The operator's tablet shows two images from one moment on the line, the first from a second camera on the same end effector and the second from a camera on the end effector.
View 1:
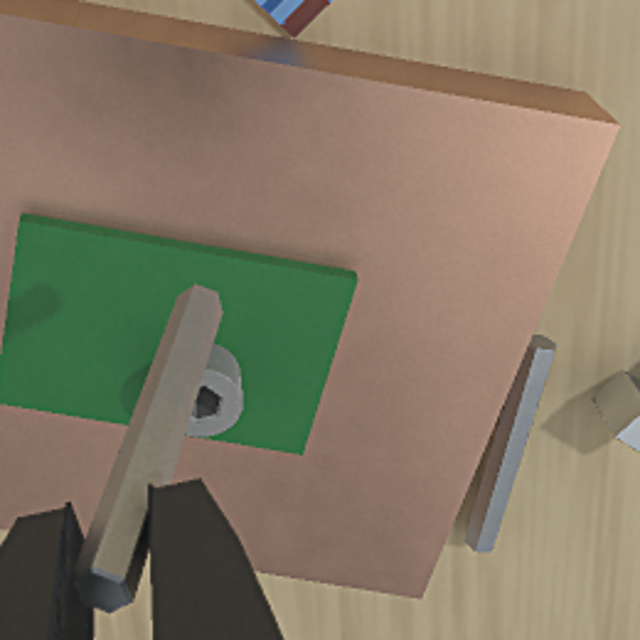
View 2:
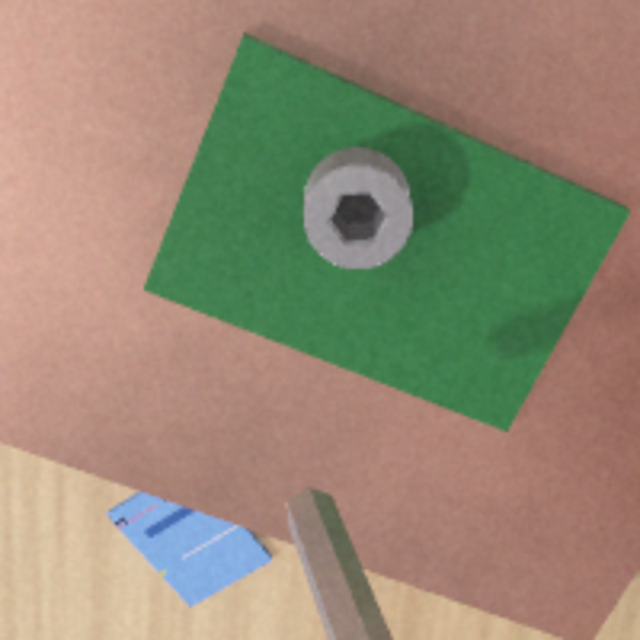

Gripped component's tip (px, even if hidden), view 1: [200, 302]
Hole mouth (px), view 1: [200, 404]
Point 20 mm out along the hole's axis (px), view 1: [202, 461]
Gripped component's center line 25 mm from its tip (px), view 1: [172, 385]
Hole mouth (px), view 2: [358, 218]
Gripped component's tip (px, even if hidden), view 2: [309, 507]
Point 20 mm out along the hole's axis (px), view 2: [361, 257]
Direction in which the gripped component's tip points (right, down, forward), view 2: [-0.27, -0.41, 0.87]
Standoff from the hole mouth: 26.8 mm
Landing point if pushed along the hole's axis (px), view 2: [311, 432]
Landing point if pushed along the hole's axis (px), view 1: [198, 236]

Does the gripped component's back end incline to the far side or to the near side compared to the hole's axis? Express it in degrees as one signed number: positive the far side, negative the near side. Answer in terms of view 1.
3

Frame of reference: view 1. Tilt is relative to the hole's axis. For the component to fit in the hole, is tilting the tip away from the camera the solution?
Yes

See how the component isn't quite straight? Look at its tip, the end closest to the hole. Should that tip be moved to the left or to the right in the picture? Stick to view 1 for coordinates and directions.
Left

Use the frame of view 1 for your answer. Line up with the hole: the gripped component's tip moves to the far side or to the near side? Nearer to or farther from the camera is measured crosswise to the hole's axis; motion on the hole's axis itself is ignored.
Far side

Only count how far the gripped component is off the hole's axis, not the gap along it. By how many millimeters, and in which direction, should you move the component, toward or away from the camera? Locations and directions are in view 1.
43.3 mm away from the camera

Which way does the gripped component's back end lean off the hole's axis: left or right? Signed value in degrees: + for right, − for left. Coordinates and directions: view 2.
12

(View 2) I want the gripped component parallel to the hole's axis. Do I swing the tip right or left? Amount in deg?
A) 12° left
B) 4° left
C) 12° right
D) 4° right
C
